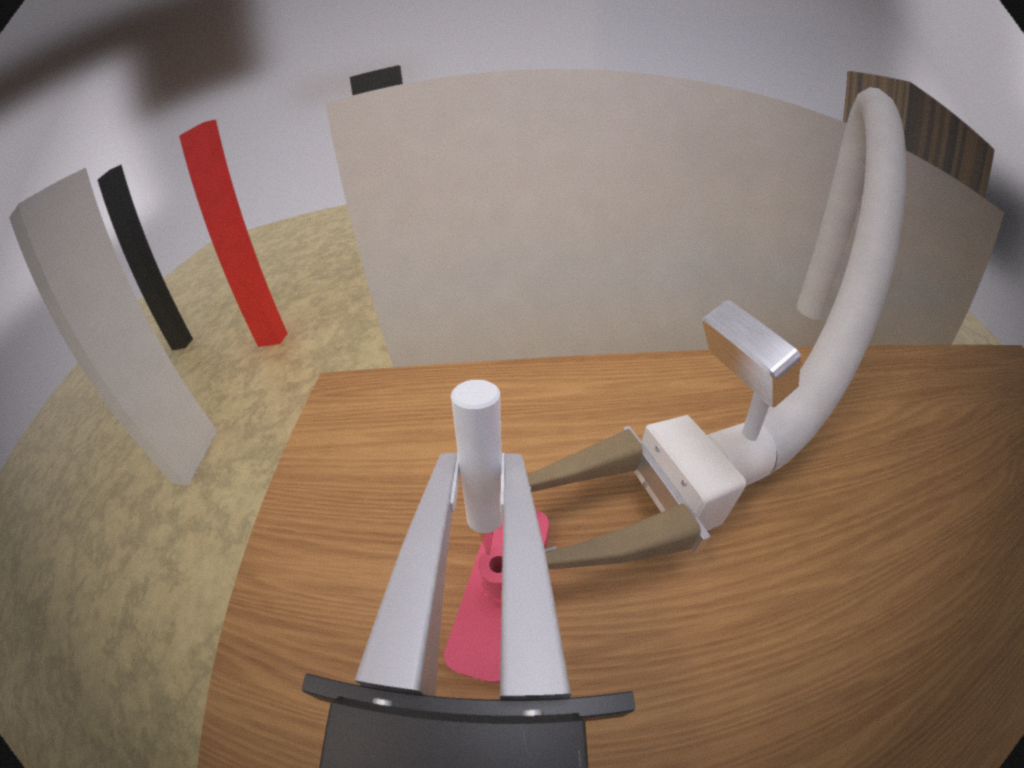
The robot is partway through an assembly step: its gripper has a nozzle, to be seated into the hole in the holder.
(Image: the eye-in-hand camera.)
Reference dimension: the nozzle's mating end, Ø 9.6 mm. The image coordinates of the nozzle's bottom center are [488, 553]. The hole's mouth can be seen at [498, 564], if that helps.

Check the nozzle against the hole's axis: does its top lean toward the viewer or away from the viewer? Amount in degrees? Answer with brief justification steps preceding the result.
If it were straight, the nozzle would be seen about 24° from end-on
It's seen about 31° from end-on
Its top leans 31 - 24 = 7° away from the viewer, so its bottom points toward the viewer
Final answer: 7° away

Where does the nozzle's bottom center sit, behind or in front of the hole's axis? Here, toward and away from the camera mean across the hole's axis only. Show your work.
Bottom at [488, 553], hole at [498, 564]
Gap along the axis ≈ 10.4 mm
Pushed straight in, it lands at [490, 560]
Its miss has a component of 5.7 px away from the viewer
Scale that way ≈ 1.63 px/mm
Offset = 5.7 / 1.63 = 3.5 mm
Final answer: Behind

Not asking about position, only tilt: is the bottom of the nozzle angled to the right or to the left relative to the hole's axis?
Left
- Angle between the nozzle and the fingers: 90°
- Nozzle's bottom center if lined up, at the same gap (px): [496, 557]
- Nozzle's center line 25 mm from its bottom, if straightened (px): [482, 533]
